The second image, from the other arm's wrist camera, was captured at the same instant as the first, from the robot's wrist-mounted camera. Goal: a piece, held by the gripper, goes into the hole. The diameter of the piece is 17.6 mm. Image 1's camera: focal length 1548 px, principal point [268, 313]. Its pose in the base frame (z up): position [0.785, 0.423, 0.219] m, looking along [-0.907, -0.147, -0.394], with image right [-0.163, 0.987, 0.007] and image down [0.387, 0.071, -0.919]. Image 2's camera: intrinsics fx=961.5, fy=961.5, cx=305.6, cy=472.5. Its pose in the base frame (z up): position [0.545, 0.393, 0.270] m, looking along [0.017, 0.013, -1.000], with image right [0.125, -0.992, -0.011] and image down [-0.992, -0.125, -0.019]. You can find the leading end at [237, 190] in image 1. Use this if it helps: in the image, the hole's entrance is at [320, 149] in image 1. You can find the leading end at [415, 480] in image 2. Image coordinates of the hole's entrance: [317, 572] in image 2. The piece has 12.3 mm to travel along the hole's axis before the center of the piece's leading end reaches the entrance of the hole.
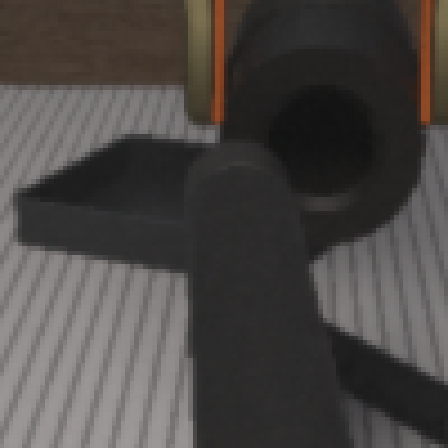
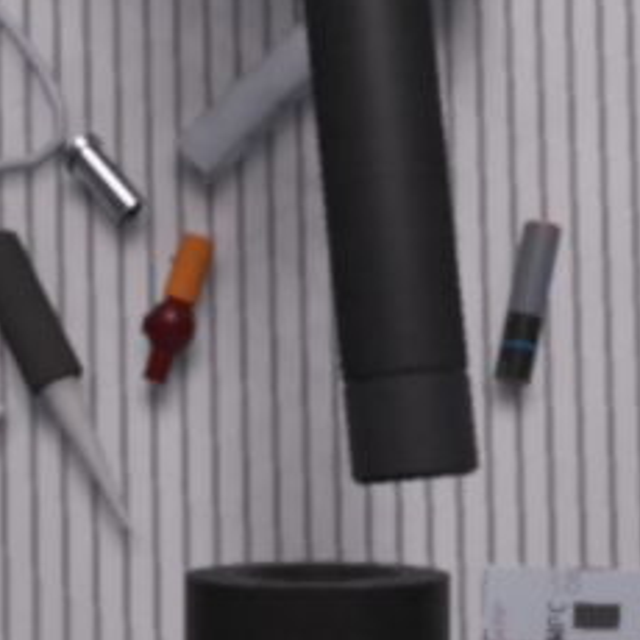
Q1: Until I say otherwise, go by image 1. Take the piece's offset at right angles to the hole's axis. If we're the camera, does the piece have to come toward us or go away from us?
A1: toward us

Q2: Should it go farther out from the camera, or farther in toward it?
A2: Farther in toward the camera, 4.9 mm.

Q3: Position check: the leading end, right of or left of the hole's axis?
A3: Left

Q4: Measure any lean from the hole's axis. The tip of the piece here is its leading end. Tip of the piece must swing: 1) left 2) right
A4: 2

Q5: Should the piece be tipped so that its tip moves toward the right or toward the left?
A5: Its tip should move toward the right.
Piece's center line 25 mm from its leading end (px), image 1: [244, 243]
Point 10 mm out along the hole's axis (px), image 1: [320, 166]
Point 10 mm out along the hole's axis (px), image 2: [317, 497]
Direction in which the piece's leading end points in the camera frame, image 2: [0.10, 0.99, -0.01]
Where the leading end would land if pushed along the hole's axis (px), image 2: [415, 570]
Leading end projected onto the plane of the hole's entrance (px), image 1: [241, 168]

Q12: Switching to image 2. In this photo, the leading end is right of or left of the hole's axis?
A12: Right

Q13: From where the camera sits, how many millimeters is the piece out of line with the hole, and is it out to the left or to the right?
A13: 13.3 mm, to the right
